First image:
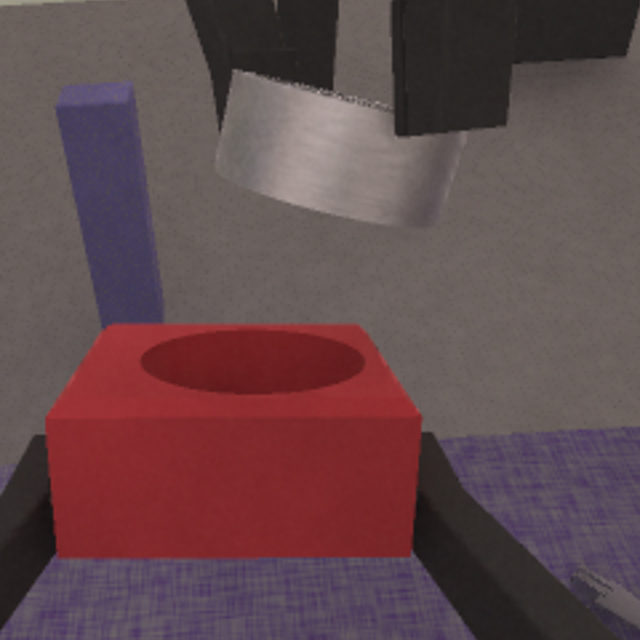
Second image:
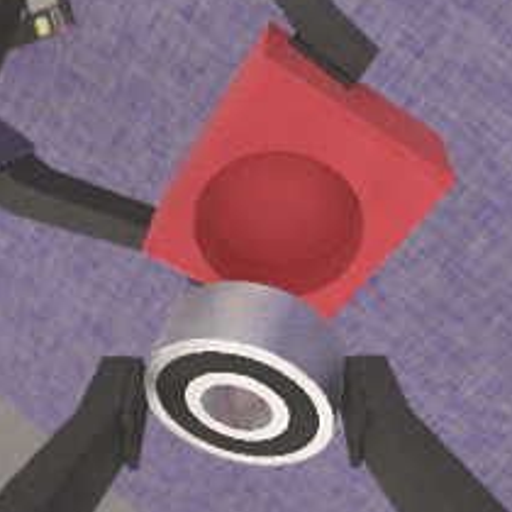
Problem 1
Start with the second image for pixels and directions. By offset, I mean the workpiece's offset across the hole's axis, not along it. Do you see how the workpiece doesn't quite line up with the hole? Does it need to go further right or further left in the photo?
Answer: It needs to go further right.
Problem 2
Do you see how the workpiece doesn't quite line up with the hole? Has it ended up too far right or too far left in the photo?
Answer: It's ended up too far left.
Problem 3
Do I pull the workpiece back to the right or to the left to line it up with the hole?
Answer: right
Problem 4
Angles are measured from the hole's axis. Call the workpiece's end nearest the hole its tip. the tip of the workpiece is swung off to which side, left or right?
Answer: right
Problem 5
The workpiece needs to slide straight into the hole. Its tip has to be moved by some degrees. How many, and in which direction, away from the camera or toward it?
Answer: 8.7 degrees, away from the camera.
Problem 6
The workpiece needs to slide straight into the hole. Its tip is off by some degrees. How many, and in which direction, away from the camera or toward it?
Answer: 8.7 degrees, toward the camera.
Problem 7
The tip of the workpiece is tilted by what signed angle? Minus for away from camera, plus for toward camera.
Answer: +8.7°
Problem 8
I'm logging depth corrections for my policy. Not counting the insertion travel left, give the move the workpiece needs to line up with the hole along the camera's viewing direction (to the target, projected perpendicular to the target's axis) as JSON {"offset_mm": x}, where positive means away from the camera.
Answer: {"offset_mm": -13}
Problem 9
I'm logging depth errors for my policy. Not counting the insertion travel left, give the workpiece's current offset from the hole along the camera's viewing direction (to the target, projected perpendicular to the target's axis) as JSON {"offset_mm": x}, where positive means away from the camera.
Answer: {"offset_mm": 13}
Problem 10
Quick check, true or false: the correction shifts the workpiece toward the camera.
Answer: True
